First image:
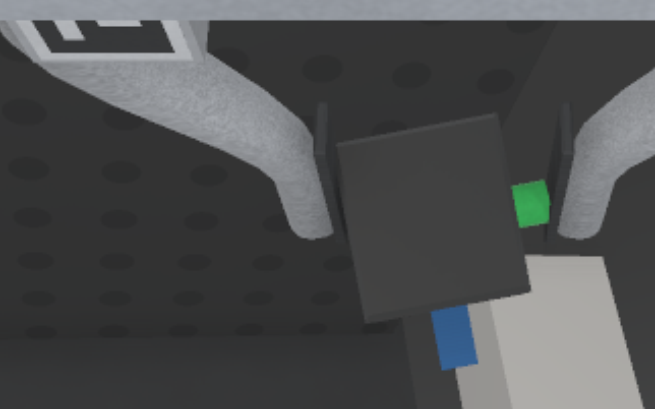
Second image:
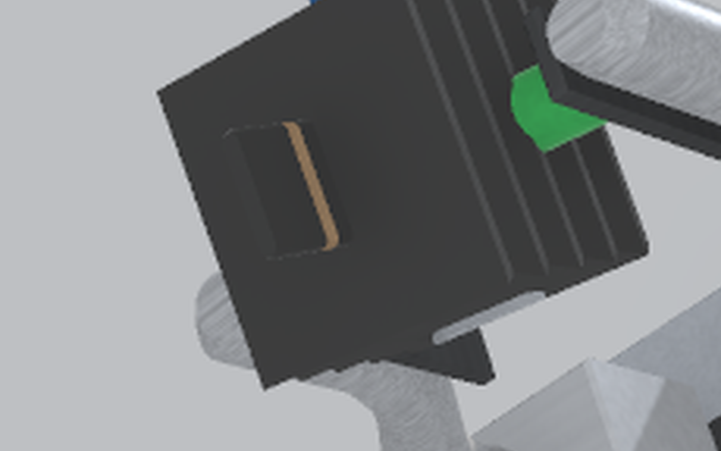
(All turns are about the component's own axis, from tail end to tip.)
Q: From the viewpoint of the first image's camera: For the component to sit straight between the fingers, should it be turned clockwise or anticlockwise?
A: Clockwise
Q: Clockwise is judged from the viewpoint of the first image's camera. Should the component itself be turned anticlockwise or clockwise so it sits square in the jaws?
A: Clockwise
